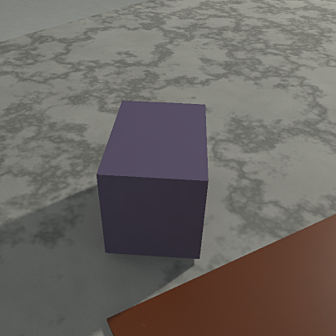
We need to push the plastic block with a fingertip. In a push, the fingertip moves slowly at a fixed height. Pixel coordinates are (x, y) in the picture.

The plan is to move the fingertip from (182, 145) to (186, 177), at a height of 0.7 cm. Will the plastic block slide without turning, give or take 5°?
No
